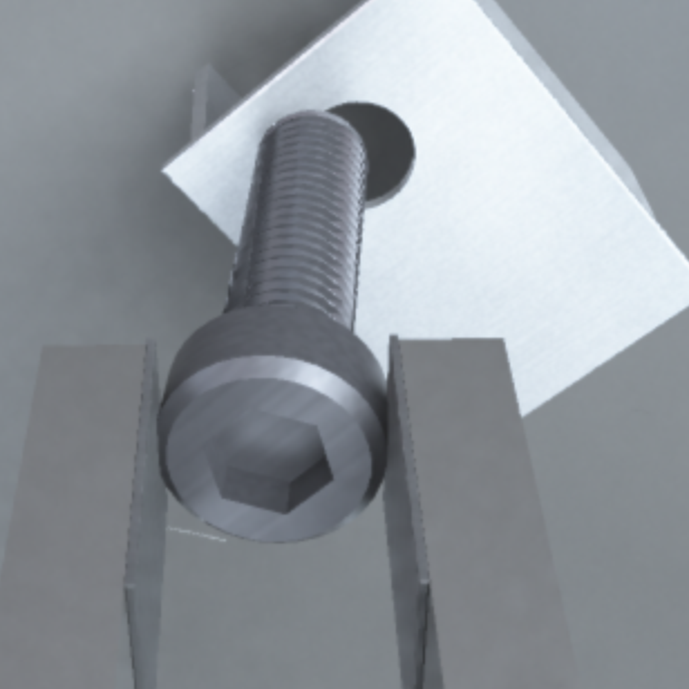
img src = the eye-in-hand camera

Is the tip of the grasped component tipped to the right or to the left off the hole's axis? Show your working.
Tip at (312,158)
50 mm back along its center line: (284,351)
If it were straight, that would be at (329,340)
The difference has a component of 46.1 px to the left
At about 8.65 px/mm, that's 46.1 / 8.65 = 5.3 mm
Its back end leans asin(5.3 / 50) = 6° that way, so its tip points to the right
Answer: Right
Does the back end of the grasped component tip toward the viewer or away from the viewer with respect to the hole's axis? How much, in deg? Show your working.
If it were straight, the grasped component would be seen about 25° from end-on
It's seen about 27° from end-on
Its back end leans 27 - 25 = 2° away from the viewer, so its tip points toward the viewer
Answer: Away, 2 deg
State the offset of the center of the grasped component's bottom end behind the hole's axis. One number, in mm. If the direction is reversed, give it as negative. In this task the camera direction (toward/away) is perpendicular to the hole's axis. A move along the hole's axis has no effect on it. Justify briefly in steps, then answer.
Tip at (312,158), hole at (356,157)
Gap along the axis ≈ 5.1 mm
Pushed straight in, it lands at (311,143)
Its miss has a component of 19.2 px toward the viewer
Scale that way ≈ 6.32 px/mm
Offset = 19.2 / 6.32 = 3.0 mm
Answer: -3.0
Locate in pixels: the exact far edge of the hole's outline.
(362,210)
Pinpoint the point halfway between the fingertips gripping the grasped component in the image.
(273,421)
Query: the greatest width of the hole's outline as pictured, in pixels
120 px
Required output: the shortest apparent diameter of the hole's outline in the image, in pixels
108 px
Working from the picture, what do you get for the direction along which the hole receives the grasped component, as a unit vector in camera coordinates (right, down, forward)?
[0.00, -0.54, 0.84]
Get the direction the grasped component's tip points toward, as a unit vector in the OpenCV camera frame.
[0.10, -0.56, 0.82]
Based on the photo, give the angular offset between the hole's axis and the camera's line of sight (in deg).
25 deg
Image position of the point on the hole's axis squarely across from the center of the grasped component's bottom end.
(358,172)
